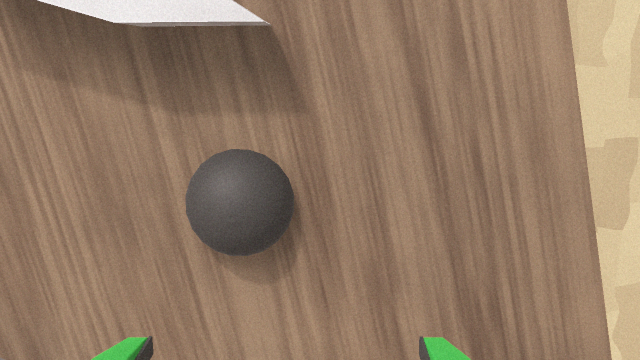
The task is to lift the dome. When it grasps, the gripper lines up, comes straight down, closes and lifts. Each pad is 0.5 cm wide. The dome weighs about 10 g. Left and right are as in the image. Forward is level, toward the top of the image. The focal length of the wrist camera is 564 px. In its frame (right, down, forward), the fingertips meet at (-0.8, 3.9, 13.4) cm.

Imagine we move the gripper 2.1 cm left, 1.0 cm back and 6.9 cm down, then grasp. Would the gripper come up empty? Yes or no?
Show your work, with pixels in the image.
Open fingertips: (155, 272) and (330, 272)
Their height above the table: 1.3 cm
Way in: clear.
Between the pads: nothing. They close 0.5 cm to the side of it.
Answer: Yes
